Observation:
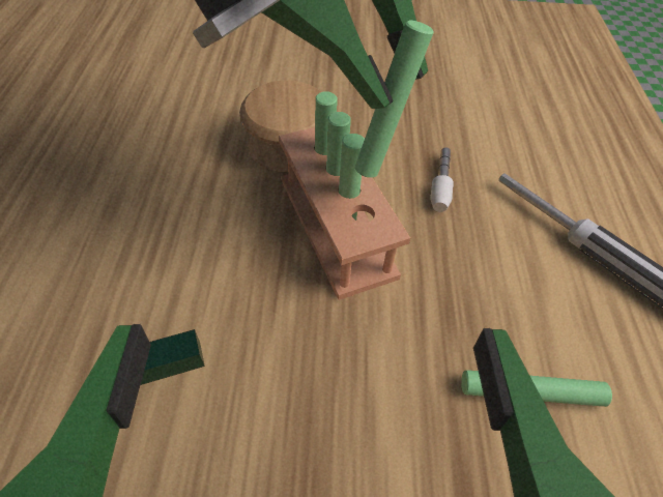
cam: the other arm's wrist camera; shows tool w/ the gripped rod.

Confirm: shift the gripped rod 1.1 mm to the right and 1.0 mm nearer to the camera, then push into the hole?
Not yet. Swing the gripped rod's upper end 12 deg to the left and 13 deg nearer to the camera, pivoting on its leading end. Then make that move, and push it straight in.
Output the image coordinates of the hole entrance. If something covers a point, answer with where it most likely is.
x=363, y=213
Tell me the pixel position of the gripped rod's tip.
x=366, y=171
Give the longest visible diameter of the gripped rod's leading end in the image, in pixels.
22
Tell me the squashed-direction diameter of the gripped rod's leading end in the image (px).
11
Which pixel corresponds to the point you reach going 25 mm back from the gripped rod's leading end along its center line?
x=384, y=121
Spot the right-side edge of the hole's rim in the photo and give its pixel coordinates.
x=374, y=215
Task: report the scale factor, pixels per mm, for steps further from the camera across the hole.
1.5
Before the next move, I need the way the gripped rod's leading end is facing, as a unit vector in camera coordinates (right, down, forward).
[-0.26, 0.72, 0.64]
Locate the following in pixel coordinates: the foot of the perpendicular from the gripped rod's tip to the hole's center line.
x=368, y=173
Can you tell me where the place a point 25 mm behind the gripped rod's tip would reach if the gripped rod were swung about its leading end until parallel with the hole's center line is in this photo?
x=371, y=126
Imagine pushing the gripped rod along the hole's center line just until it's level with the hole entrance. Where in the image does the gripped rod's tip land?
x=361, y=211
